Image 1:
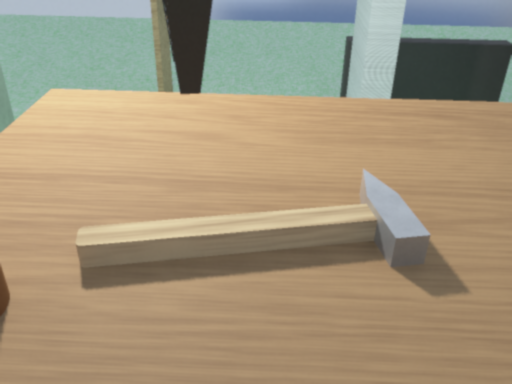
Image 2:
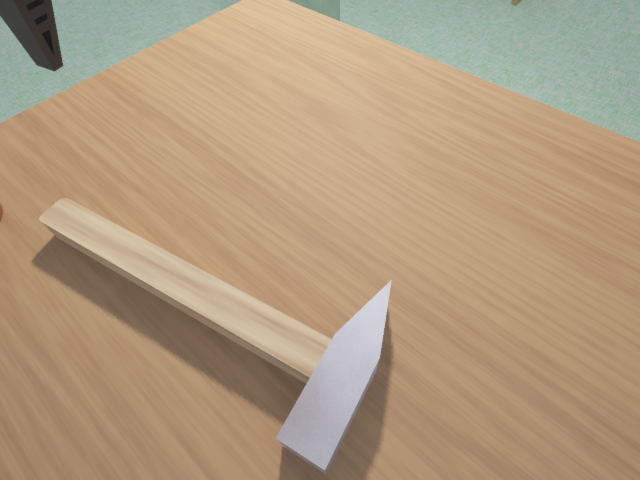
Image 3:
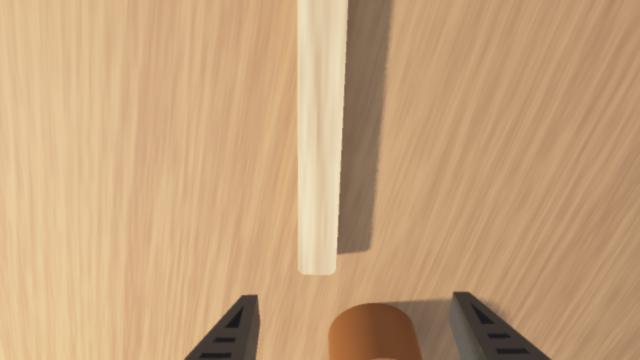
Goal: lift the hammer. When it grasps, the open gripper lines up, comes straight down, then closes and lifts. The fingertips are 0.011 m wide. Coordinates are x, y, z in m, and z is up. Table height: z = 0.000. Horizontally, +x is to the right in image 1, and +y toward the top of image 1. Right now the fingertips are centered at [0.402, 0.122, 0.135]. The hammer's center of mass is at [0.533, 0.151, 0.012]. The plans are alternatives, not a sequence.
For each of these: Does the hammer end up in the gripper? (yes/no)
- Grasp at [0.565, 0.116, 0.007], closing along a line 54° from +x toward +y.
no
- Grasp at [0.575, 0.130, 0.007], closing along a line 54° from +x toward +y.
no
